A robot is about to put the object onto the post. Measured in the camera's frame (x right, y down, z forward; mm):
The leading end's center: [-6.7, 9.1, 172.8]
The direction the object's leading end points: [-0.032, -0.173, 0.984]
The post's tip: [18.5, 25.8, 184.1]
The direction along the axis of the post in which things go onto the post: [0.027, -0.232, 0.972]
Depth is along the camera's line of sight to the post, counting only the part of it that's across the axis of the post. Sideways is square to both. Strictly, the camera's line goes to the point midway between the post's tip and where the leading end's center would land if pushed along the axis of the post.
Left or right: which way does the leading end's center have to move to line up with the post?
Right
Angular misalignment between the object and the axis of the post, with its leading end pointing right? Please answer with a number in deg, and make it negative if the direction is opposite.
-3
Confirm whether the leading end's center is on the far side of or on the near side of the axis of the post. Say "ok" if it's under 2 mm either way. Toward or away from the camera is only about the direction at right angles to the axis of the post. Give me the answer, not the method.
Near side
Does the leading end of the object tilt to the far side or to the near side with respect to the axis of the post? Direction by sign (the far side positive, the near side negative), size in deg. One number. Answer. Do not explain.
3
